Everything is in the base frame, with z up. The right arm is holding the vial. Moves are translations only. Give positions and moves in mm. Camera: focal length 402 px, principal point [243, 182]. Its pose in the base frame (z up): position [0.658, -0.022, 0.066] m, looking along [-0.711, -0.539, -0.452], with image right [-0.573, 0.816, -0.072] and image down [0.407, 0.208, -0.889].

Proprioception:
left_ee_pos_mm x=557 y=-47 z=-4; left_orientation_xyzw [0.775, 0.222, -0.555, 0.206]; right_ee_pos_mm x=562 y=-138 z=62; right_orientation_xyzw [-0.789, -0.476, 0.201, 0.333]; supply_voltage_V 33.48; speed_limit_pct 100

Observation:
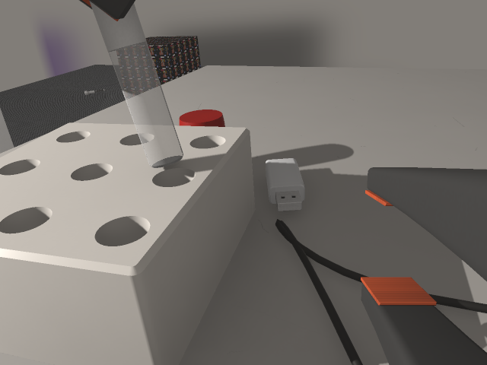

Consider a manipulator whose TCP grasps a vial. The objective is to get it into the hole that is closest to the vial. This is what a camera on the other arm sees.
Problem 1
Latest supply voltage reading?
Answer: 33.48 V

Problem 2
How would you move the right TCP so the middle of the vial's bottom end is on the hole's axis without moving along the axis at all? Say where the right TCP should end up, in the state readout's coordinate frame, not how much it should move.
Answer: x=567 y=-131 z=62

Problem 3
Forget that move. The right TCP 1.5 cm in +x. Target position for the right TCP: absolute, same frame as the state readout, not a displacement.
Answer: x=577 y=-138 z=62
